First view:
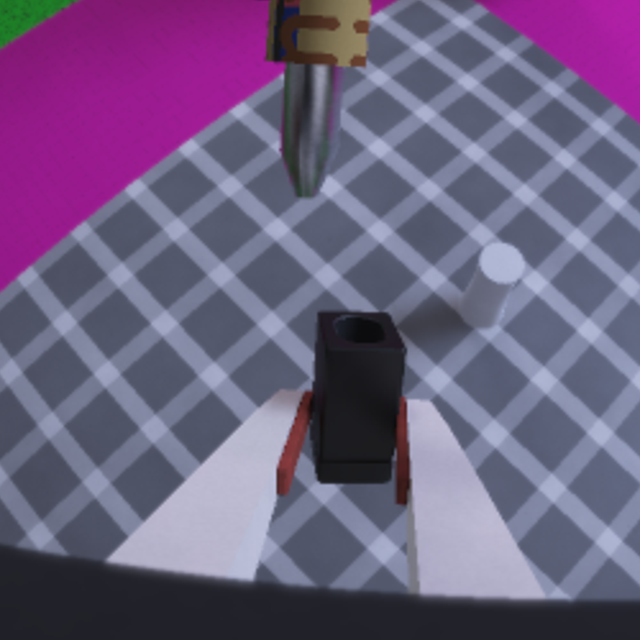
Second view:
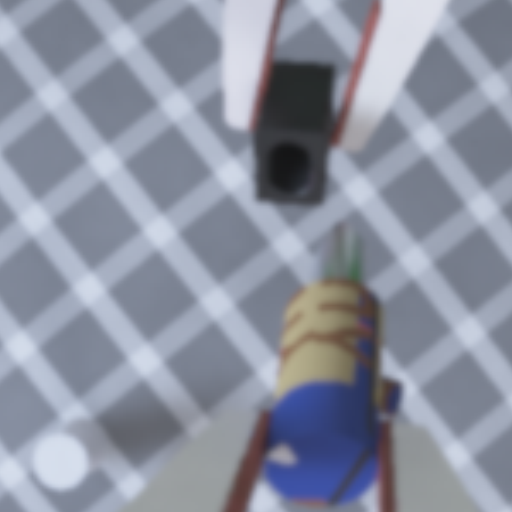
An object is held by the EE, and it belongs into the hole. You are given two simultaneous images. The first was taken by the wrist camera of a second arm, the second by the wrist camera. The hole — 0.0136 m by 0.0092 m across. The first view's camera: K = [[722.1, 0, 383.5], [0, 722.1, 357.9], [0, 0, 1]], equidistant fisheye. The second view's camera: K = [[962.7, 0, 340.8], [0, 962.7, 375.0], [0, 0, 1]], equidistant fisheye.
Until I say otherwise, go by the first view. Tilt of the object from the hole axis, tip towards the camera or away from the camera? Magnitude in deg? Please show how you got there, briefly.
If it were straight, the object would be seen about 79° from end-on
It's seen about 79° from end-on
Its back end leans 79 - 79 = 0°
Final answer: 0°

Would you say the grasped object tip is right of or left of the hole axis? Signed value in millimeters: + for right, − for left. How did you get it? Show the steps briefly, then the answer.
Tip at (306, 194), hole at (360, 328)
Gap along the axis ≈ 26.5 mm
Pushed straight in, it lands at (297, 339)
Its miss has a component of 61.7 px left
Scale that way ≈ 5.4 px/mm
Offset = 61.7 / 5.4 = 11.4 mm
Final answer: -11.4

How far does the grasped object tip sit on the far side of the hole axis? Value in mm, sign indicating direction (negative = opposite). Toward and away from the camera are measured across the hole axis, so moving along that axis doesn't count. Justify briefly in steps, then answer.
The first view: tip at (306, 194), hole at (360, 328)
The second view: tip at (341, 232), hole at (289, 169)
Let g be the gap along the axis, d the offset away from the first view's camera, and s the offset to the right in the first view
s ≈ -11.4 mm
In the first view it looks 21.6 mm out along the axis: 0.93 g + 0.37 d + 0.02 s = 21.6
In the second view it looks 9.5 mm out along the axis: 0.6 g + 0.8 d + 0.01 s = 9.5
Solving: g = 26.6 mm, d = -8.0 mm
Final answer: -8.0

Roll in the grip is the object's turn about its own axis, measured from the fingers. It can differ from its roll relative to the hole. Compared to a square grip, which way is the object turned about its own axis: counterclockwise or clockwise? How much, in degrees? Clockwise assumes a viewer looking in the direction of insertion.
Clockwise, 19°

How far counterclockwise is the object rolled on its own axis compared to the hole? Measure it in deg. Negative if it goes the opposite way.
-19
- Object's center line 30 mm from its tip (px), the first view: (319, 16)
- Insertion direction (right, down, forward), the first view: [-0.10, 0.91, 0.40]
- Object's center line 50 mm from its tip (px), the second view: (322, 453)
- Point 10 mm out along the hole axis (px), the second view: (283, 199)
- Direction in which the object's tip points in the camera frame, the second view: [0.06, -0.75, 0.66]
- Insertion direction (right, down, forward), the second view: [0.06, -0.74, 0.66]
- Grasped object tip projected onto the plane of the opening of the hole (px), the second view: (350, 149)
